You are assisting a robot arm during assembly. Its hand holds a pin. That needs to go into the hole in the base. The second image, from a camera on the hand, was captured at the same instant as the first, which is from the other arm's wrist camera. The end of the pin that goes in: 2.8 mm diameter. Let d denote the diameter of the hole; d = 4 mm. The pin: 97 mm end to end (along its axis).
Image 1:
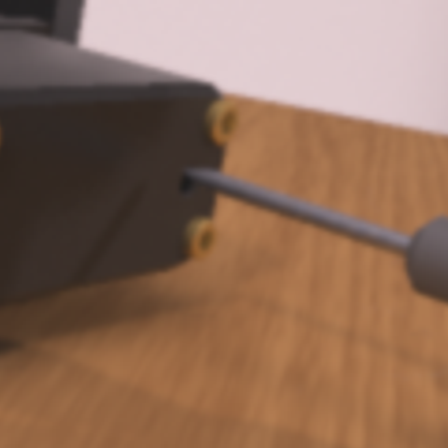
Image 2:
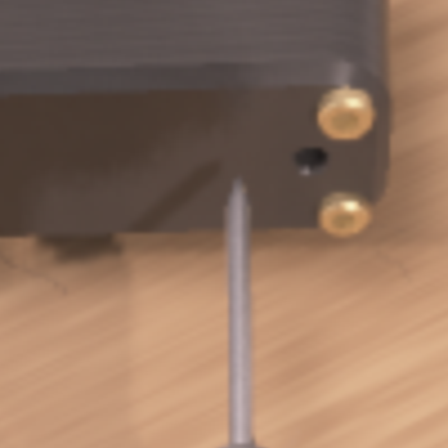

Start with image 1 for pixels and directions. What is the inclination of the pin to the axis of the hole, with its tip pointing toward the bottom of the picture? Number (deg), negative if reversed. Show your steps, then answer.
Tip at (184, 172)
30 mm back along its center line: (375, 236)
If it were straight, that would be at (374, 232)
The difference has a component of 3.3 px toward the bottom of the picture
At about 7.92 px/mm, that's 3.3 / 7.92 = 0.4 mm
Its back end leans asin(0.4 / 30) = 1° that way, so its tip points toward the top of the picture
Final answer: -1

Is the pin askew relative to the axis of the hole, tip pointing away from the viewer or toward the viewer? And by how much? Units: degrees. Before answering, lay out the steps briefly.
If it were straight, the pin would be seen about 57° from end-on
It's seen about 58° from end-on
Its back end leans 58 - 57 = 1° away from the viewer, so its tip points toward the viewer
Final answer: Toward, 1°

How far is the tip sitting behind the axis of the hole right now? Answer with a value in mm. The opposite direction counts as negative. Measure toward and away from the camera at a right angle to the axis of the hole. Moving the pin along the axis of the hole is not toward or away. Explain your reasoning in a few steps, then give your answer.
Image 1: tip at (184, 172), hole at (190, 181)
Image 2: tip at (238, 178), hole at (310, 161)
Let g be the gap along the axis, d the offset away from image 1's camera, and s the offset downward in image 1
s ≈ -0.9 mm
In image 1 it looks -1.1 mm out along the axis: 0.84 g + 0.54 d = -1.1
In image 2 it looks -8.6 mm across the axis (right is positive): 0.97 d - 0.23 s = -8.6
Solving: g = 4.5 mm, d = -9.1 mm
Final answer: -9.1
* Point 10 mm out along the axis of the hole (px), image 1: (247, 199)
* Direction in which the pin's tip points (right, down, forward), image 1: [-0.77, -0.29, 0.56]
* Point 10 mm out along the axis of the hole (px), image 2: (311, 233)
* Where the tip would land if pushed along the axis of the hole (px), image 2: (238, 146)
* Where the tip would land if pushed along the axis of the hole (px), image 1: (158, 163)
